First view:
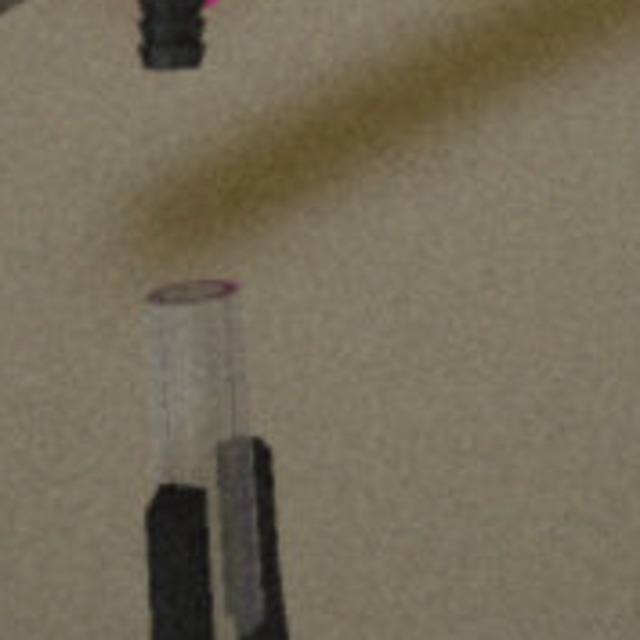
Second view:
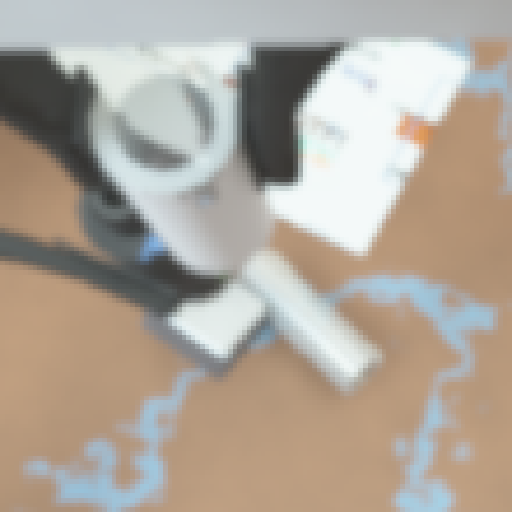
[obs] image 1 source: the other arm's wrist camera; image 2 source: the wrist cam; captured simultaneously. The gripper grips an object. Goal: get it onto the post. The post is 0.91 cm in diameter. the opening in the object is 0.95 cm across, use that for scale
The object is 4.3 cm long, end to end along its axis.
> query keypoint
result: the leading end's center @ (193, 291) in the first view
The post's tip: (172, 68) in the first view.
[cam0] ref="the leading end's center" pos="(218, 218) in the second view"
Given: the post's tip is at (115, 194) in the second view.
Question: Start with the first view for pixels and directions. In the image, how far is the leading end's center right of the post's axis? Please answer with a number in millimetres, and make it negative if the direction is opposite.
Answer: 2.6
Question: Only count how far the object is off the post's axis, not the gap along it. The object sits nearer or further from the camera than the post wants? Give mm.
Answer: Further, 20.4 mm.
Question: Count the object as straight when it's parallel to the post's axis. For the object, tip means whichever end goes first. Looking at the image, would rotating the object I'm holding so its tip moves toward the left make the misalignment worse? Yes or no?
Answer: Yes
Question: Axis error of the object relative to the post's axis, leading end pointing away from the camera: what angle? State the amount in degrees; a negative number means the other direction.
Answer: 2
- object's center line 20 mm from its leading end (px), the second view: (197, 180)
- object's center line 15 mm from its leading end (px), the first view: (199, 402)
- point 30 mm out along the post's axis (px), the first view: (173, 313)
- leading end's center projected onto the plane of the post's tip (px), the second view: (244, 251)
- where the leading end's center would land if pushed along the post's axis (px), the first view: (191, 58)
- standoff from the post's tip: 32.6 mm
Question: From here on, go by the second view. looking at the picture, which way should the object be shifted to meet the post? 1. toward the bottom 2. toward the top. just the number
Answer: 2
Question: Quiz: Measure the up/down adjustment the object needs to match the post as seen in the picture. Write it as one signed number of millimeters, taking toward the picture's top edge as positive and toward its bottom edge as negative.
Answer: +8.3 mm
